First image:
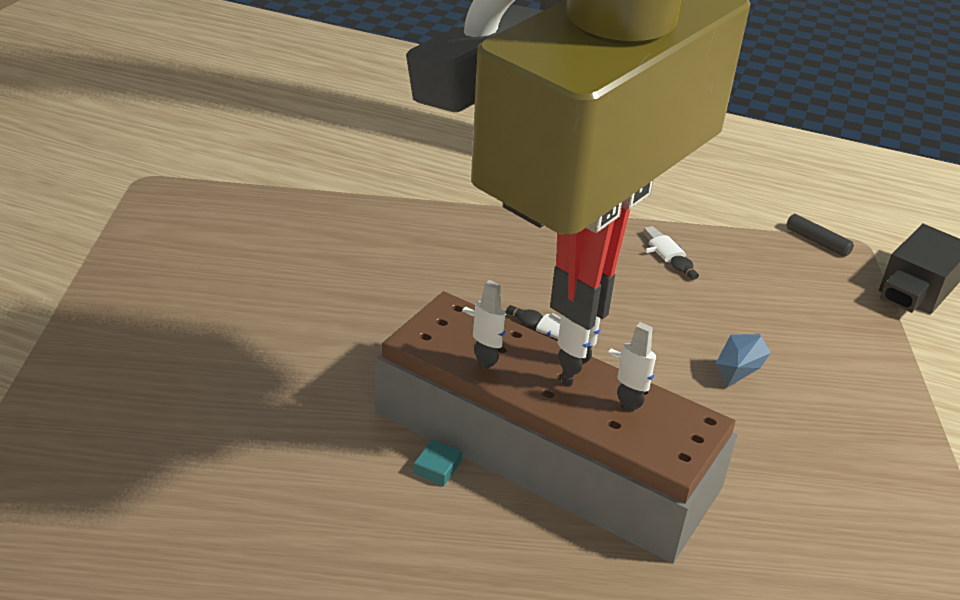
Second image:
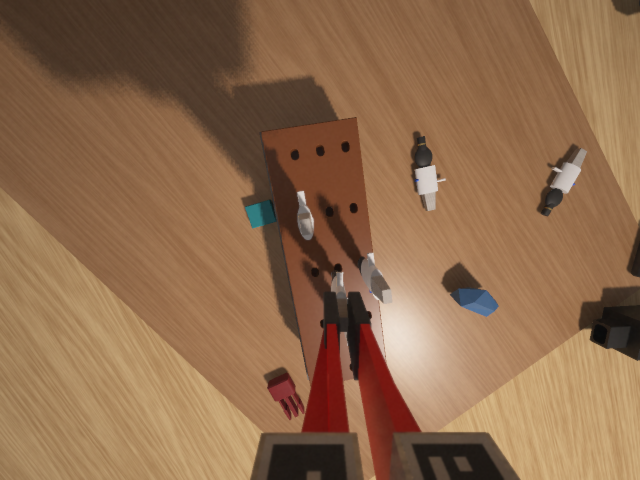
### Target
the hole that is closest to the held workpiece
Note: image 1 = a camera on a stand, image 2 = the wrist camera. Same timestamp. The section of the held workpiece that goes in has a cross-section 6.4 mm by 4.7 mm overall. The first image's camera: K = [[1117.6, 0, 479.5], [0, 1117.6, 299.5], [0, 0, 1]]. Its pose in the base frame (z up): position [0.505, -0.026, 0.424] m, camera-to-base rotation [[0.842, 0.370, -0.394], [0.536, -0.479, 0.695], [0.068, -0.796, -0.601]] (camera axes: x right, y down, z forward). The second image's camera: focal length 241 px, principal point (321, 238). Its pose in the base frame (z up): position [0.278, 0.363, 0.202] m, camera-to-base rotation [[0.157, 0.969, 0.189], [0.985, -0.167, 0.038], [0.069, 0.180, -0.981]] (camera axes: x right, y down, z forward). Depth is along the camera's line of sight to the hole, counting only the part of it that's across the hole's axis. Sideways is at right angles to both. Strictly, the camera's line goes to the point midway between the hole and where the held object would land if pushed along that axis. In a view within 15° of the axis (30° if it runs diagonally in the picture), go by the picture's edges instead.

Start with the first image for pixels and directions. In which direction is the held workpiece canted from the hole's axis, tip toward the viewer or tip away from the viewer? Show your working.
If it were straight, the held workpiece would be seen about 49° from end-on
It's seen about 45° from end-on
Its rear end leans 49 - 45 = 4° toward the viewer, so its tip points away from the viewer
=> away
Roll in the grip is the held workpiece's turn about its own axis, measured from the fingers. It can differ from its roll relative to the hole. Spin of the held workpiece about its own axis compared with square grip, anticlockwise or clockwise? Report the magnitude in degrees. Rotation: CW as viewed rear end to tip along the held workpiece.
0°
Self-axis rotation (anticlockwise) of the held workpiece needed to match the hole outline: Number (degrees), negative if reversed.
9
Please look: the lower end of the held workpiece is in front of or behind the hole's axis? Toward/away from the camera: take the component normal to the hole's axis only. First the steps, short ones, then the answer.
The first image: tip at (566, 382), hole at (562, 377)
The second image: tip at (335, 274), hole at (338, 268)
Let g be the gap along the axis, d the offset away from the first image's camera, and s the offset to the right in the first image
s ≈ 2.4 mm
In the first image it looks -2.4 mm out along the axis: 0.76 g + 0.65 d = -2.4
In the second image it looks -3.6 mm across the axis (right is positive): 0.99 d + 0.14 s = -3.6
Solving: g = 0.2 mm, d = -4.0 mm
=> in front
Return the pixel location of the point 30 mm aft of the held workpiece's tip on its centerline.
(572, 339)
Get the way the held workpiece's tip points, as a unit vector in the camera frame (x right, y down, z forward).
[-0.05, 0.75, 0.66]
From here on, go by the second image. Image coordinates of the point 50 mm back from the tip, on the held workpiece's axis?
(341, 313)
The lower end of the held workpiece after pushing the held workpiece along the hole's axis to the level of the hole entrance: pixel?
(335, 274)
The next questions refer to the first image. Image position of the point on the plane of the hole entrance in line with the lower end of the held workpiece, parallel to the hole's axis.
(566, 383)
